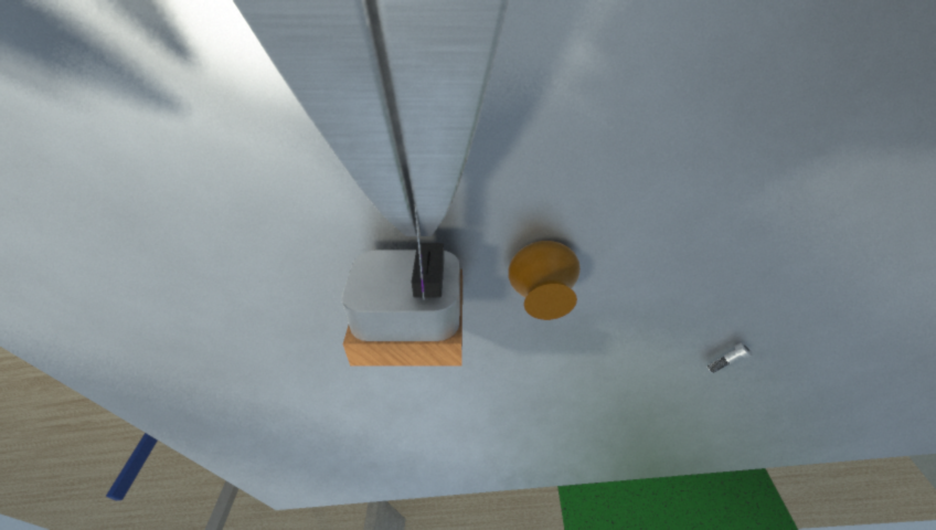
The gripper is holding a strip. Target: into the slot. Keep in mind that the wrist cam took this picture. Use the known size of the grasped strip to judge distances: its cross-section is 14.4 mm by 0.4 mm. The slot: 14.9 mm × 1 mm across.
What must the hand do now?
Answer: Roll the strip 8 degrees clockwise, as seen from its rear end. Shift the strip 3 mm right and 16 mm away from the camera. Then guide it straight in.

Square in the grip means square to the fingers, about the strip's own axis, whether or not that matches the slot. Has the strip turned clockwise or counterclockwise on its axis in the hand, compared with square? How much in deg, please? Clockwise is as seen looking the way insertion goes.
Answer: 8 degrees counterclockwise
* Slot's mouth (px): (428, 261)
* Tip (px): (422, 286)
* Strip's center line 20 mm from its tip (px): (419, 245)
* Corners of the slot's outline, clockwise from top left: (428, 250), (430, 250), (428, 273), (425, 273)
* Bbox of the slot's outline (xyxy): [425, 250, 430, 273]
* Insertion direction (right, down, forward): [0.00, 0.75, 0.66]
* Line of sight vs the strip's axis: 46 degrees
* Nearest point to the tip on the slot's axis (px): (427, 258)
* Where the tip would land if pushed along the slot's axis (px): (423, 289)
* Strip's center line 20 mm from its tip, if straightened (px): (418, 245)
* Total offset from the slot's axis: 17 mm
